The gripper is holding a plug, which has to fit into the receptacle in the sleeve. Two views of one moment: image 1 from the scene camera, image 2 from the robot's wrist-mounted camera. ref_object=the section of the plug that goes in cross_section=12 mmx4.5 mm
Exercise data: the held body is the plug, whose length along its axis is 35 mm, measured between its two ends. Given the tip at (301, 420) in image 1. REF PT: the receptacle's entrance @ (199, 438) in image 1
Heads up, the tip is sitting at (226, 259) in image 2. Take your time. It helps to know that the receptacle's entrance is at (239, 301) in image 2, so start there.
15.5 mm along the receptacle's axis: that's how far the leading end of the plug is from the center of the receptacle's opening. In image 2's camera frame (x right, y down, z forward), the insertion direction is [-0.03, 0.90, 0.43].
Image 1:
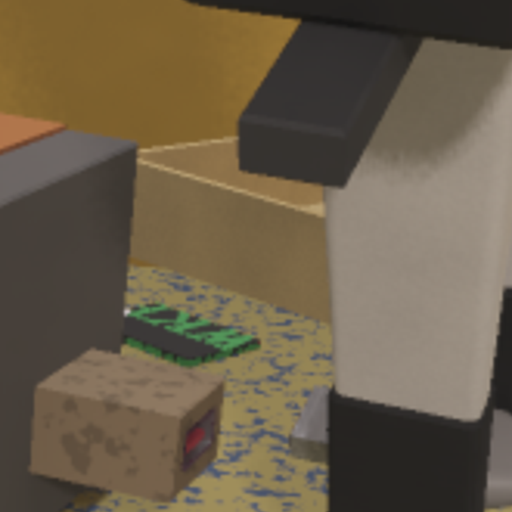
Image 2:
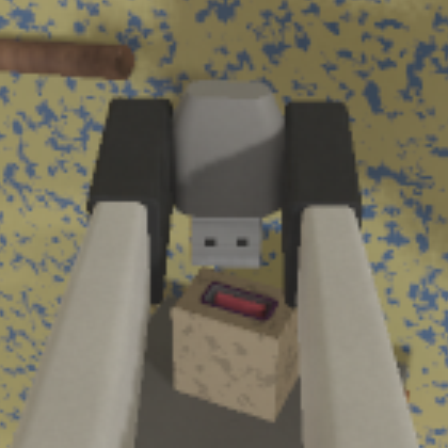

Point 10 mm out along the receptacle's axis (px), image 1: (261, 452)
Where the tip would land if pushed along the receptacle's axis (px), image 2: (225, 322)
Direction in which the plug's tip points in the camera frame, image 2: [-0.03, 0.90, 0.43]
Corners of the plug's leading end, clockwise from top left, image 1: (313, 383), (313, 406), (288, 457), (288, 434)
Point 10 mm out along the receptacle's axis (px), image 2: (239, 261)
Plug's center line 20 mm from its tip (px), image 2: (227, 165)
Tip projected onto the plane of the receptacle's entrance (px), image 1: (203, 399)
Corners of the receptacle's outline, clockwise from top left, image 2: (214, 284), (274, 302), (265, 318), (203, 300)

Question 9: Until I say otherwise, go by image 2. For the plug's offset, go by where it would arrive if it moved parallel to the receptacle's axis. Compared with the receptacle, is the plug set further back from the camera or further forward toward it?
Further forward

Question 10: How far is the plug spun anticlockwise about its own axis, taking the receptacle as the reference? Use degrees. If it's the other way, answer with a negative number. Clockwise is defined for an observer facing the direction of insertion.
22

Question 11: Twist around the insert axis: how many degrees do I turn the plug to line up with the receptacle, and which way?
22°, clockwise

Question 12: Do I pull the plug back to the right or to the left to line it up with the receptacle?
right

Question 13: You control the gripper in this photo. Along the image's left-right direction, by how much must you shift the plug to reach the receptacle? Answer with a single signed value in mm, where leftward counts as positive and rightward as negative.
-2.5 mm
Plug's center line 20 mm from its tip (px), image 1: (432, 448)
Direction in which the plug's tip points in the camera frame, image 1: [-0.94, -0.21, 0.28]
